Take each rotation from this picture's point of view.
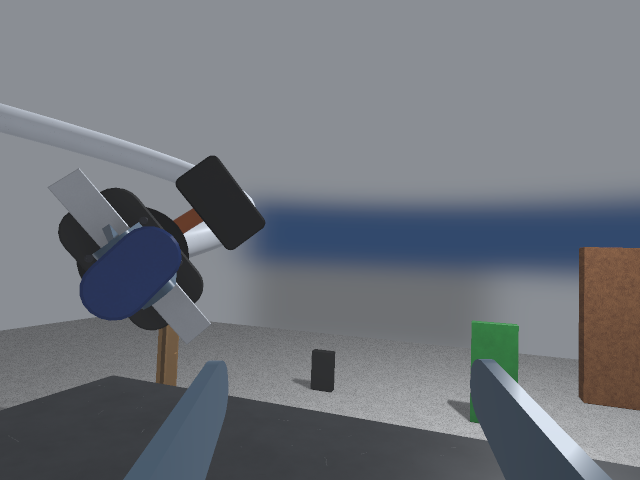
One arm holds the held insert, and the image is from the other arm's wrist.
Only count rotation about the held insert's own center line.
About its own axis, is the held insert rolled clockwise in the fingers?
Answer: no
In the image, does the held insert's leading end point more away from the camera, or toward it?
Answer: toward
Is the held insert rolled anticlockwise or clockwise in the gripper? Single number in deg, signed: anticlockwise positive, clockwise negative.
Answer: 7
